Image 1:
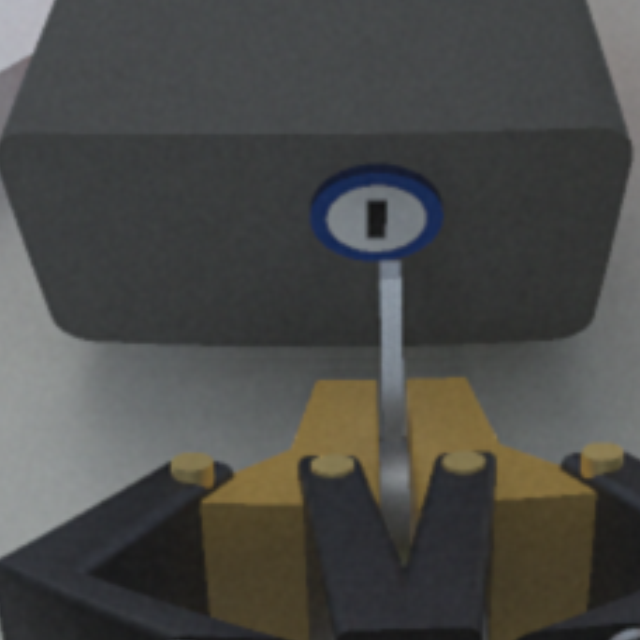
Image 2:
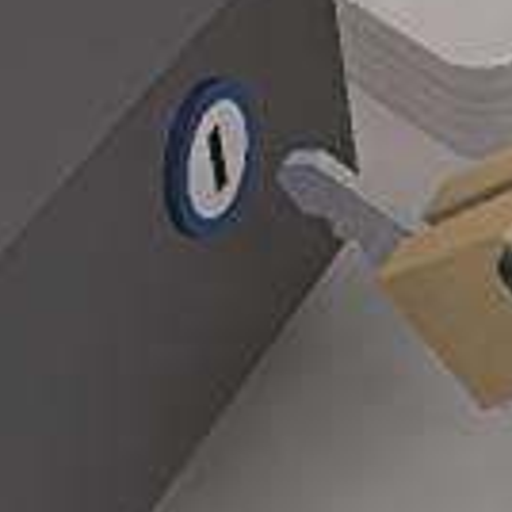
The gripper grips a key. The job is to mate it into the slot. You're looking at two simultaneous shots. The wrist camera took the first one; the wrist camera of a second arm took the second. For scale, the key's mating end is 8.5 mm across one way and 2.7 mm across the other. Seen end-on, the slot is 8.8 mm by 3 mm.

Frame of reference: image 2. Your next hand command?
Tilt the key's tail end 25.2° toward the top of the picture and 21.9° to the near side, pivoting on its tip. Move the key 1 mm toward the bottom of the picture and 2 mm to the near side. Then slide it straight in.
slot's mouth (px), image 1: (376, 219)
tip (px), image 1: (390, 262)
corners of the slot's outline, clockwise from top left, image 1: (366, 199), (386, 199), (386, 238), (366, 238)
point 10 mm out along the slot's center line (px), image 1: (377, 271)
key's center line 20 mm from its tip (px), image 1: (391, 400)
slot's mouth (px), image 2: (217, 159)
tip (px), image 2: (283, 164)
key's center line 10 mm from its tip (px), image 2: (352, 211)
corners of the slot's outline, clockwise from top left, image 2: (218, 122), (228, 181), (216, 195), (206, 136)
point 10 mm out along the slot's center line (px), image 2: (292, 171)
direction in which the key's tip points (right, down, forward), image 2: [-0.82, -0.57, -0.07]
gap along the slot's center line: 8 mm
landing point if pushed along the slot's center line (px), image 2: (224, 154)
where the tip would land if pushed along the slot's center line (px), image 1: (388, 221)
